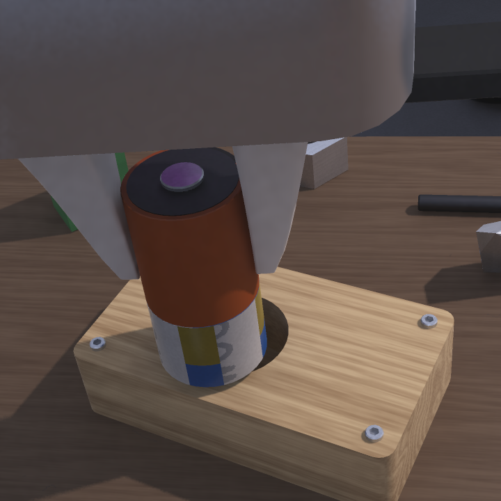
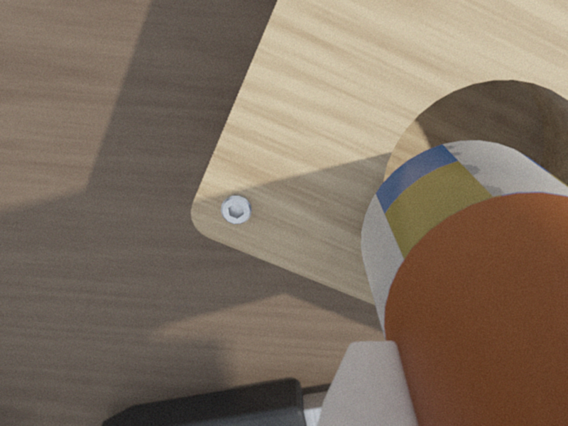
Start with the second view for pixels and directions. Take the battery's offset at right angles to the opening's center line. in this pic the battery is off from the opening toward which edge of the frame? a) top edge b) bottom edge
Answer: b

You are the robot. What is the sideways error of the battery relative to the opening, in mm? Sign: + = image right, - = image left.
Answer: -3.9 mm

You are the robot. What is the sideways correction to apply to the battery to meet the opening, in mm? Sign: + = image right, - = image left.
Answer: +3.9 mm

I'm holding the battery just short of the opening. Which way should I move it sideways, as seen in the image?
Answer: Right.
